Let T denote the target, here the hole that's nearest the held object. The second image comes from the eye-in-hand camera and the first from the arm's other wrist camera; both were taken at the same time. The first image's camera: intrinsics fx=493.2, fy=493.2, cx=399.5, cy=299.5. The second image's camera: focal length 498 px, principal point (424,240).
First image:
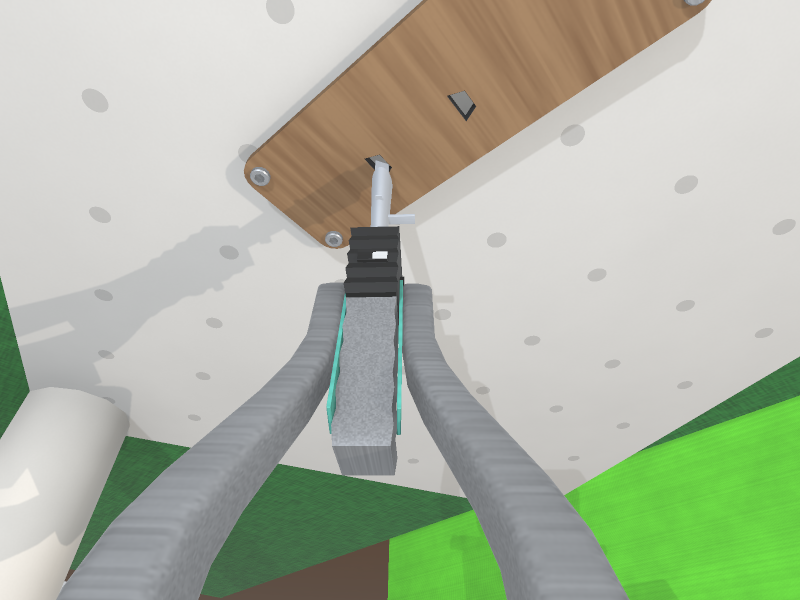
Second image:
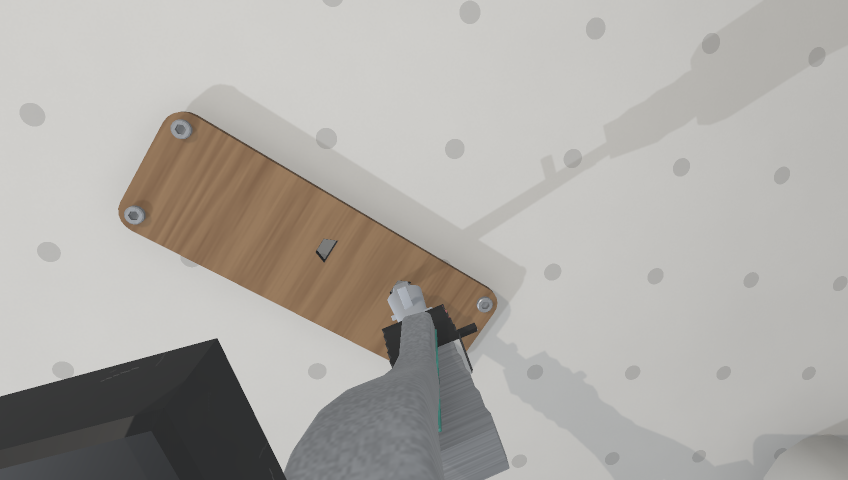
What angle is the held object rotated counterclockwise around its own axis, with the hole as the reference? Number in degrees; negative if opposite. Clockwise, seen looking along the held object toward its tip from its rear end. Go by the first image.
-37
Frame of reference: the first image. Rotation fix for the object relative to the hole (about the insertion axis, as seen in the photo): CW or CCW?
CCW
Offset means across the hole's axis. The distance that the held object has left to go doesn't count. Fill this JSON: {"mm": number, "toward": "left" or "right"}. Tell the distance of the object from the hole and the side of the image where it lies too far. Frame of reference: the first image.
{"mm": 1.0, "toward": "right"}
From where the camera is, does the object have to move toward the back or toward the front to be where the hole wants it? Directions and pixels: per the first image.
front
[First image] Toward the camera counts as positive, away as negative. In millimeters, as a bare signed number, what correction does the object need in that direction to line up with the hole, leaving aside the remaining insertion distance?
1.0
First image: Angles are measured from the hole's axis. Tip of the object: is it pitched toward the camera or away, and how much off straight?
Toward, 2°
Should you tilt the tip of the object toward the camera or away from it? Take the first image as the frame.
away
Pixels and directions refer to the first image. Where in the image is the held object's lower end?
(383,171)
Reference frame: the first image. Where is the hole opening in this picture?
(380,165)
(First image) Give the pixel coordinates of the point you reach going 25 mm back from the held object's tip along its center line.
(379,227)
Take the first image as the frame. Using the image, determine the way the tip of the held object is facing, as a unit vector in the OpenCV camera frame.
[0.01, -0.76, 0.65]
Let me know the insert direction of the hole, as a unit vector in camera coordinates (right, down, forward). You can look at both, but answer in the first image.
[0.02, -0.73, 0.68]
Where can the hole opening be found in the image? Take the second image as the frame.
(398,289)
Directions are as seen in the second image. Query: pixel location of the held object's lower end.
(401,287)
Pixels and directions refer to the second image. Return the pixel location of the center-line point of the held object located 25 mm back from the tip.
(413,317)
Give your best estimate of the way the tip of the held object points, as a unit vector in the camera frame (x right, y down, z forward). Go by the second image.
[-0.18, -0.27, 0.94]
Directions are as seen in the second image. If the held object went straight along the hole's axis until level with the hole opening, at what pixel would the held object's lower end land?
(401,286)
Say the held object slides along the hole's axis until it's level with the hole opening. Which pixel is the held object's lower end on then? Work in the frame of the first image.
(383,168)
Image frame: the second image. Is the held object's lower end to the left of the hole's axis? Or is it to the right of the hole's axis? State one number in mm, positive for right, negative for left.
+1.1
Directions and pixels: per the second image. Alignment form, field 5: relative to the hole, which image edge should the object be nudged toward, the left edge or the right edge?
Left edge
